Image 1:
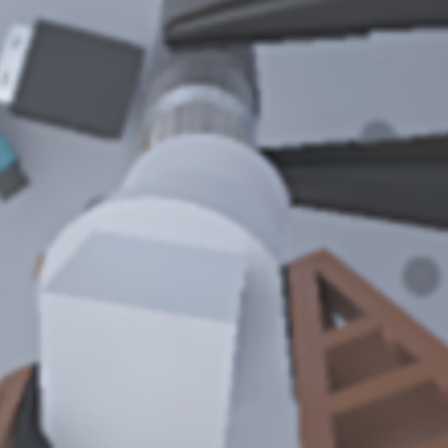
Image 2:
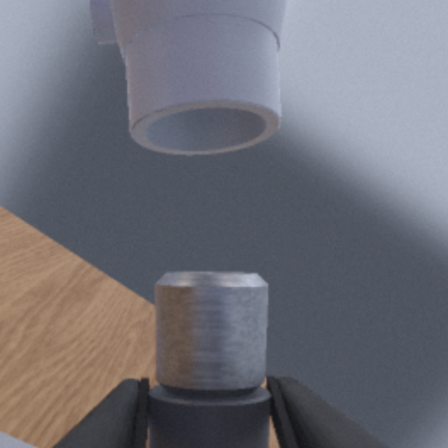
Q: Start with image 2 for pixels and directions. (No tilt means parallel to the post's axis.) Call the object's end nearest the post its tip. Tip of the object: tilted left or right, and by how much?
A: Right by 5°
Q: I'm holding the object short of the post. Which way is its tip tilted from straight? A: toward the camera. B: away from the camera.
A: A
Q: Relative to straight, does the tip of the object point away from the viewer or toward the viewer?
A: toward
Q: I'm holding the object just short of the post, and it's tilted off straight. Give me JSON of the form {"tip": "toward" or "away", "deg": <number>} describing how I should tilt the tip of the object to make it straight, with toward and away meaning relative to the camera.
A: {"tip": "away", "deg": 10}
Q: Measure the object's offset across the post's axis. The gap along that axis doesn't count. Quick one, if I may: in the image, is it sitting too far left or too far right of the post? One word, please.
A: left
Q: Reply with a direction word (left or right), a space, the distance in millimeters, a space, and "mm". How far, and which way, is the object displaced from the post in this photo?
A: left 2 mm
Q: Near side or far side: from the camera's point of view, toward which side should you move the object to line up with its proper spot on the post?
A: Far side
